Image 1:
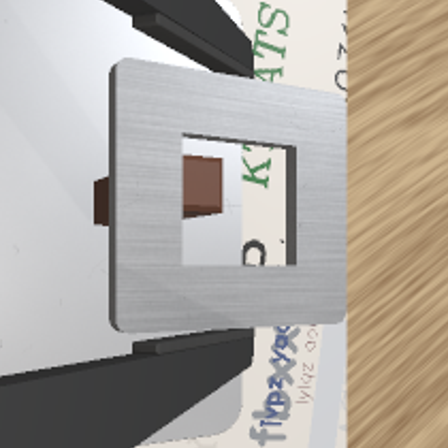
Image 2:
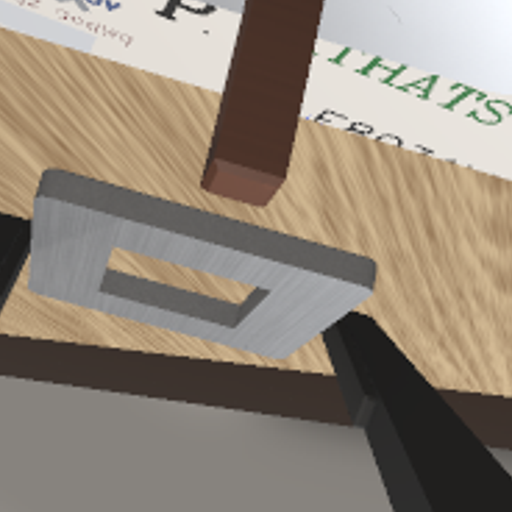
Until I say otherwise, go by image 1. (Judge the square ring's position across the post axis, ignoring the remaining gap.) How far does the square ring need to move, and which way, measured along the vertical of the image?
5 mm toward the top
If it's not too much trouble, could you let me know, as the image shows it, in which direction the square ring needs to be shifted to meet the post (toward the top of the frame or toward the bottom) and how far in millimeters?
Toward the top of the frame, 5 mm
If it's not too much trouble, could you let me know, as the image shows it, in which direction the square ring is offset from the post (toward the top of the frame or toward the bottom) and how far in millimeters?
Toward the bottom of the frame, 5 mm
